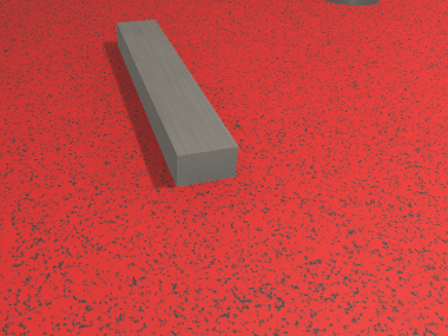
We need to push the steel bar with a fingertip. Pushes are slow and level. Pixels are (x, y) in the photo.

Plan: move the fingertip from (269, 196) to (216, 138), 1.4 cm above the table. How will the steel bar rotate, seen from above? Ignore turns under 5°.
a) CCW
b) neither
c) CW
b
